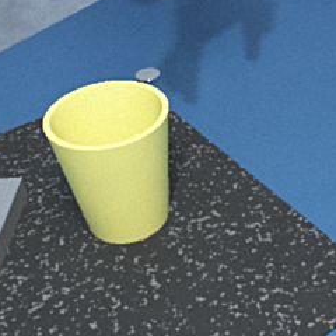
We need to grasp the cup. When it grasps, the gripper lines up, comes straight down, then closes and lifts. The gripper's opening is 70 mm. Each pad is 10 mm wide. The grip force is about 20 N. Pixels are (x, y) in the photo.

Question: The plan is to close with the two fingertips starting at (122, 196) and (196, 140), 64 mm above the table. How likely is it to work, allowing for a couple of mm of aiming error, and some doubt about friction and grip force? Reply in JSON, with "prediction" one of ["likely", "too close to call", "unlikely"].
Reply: {"prediction": "unlikely"}
